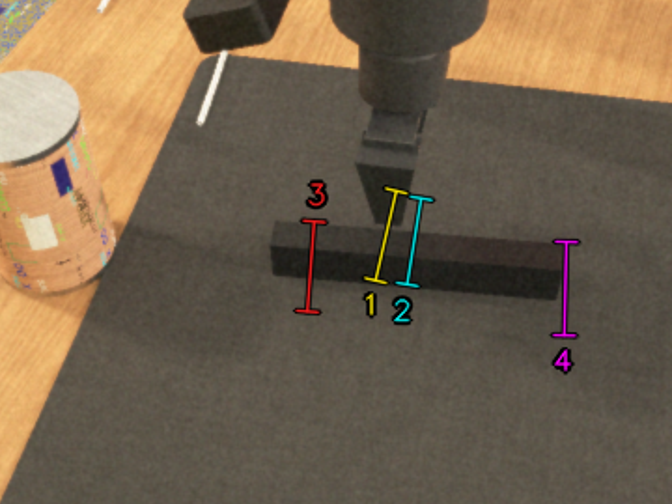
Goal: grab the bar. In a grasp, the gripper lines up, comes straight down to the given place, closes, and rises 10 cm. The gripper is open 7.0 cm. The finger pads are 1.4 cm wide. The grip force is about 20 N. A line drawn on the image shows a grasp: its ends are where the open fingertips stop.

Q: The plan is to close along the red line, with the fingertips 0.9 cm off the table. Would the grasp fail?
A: No.
